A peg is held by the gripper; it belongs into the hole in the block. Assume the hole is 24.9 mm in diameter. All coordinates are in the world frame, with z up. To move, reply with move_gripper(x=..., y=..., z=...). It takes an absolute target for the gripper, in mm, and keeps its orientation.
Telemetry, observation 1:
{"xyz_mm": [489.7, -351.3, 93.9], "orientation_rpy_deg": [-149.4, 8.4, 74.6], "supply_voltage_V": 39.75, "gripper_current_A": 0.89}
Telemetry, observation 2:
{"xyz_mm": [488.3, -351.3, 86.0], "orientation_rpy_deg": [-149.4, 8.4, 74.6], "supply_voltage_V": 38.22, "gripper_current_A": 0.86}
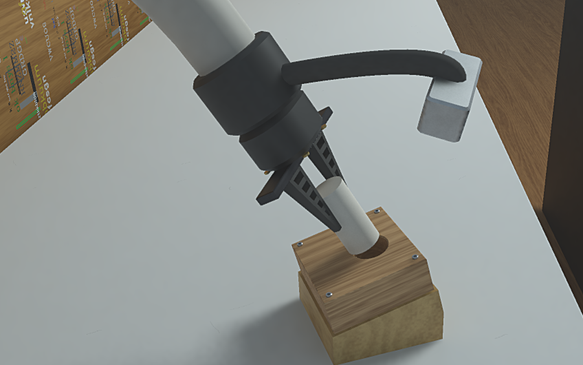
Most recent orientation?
[-149.4, 8.4, 74.6]
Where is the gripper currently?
[488.3, -351.3, 86.0]
